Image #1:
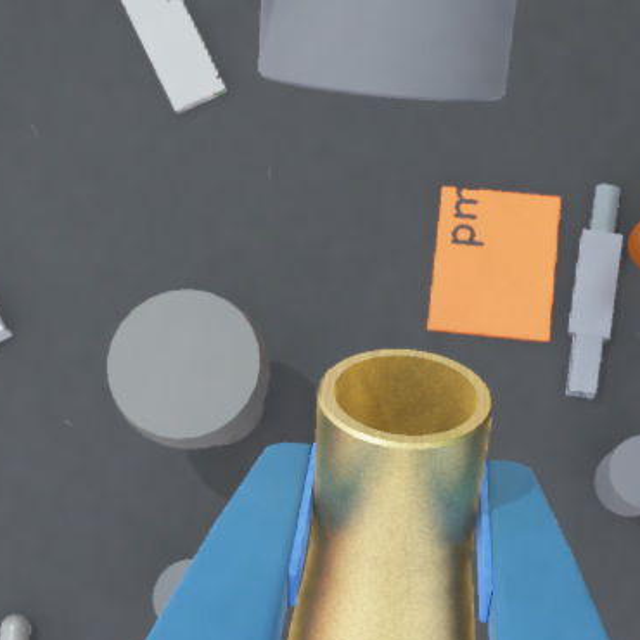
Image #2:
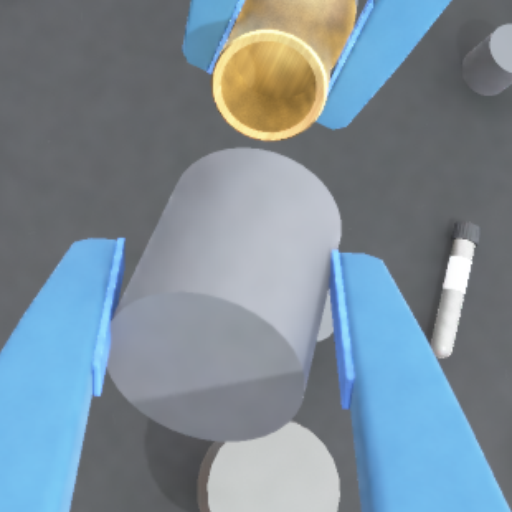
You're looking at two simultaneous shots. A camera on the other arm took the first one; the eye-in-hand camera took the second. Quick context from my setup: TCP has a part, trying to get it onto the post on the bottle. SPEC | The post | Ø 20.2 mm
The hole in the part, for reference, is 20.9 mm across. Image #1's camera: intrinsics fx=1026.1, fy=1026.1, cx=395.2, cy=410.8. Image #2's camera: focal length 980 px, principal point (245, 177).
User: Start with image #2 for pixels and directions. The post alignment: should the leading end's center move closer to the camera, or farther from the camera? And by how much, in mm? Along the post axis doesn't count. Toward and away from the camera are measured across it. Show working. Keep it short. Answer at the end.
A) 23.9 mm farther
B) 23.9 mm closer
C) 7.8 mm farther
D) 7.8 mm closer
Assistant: Image #2: leading end at (255, 219), post at (268, 87)
Image #1: leading end at (382, 84), post at (406, 393)
Let g be the gap along the axis, d the offset away from image #2's camera, and s the offset to the right in image #2
s ≈ 4.2 mm
In image #2 it looks 18.6 mm out along the axis: 0.35 g + 0.94 d - 0.03 s = 18.6
In image #1 it looks 31.1 mm out along the axis: 0.84 g + 0.54 d - 0.09 s = 31.1
Solving: g = 32.4 mm, d = 7.8 mm
=> D

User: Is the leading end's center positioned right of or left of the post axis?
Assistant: right

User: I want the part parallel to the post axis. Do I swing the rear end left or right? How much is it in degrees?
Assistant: right, 2°

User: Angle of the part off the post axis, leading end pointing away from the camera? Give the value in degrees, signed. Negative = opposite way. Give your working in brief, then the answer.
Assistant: If it were straight, the part would be seen about 28° from end-on
It's seen about 39° from end-on
Its rear end leans 39 - 28 = 11° farther from the camera, so its leading end points closer to the camera
=> -11
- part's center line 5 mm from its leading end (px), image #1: (386, 32)
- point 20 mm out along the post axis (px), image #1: (421, 231)
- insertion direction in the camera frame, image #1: [-0.07, 0.82, 0.56]
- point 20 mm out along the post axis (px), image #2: (253, 130)
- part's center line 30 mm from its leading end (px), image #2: (203, 368)
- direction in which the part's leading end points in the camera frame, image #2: [0.22, -0.57, 0.79]
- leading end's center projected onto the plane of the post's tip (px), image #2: (278, 136)
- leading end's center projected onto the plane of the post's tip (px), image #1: (364, 355)
